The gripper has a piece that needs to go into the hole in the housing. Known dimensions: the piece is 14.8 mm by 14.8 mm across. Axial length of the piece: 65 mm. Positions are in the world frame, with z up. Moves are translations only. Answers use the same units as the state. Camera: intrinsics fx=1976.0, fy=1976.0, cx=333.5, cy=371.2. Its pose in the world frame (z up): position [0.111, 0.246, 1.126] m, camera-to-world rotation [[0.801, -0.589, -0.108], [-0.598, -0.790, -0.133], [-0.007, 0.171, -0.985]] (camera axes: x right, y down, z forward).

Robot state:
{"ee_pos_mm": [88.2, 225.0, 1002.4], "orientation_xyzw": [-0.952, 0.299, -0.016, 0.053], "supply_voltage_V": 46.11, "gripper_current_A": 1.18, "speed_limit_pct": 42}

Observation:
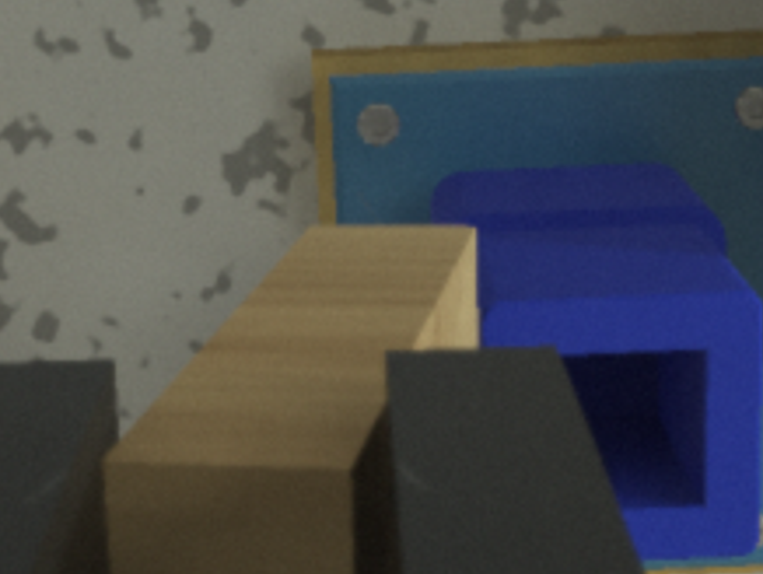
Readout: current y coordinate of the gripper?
225.0 mm
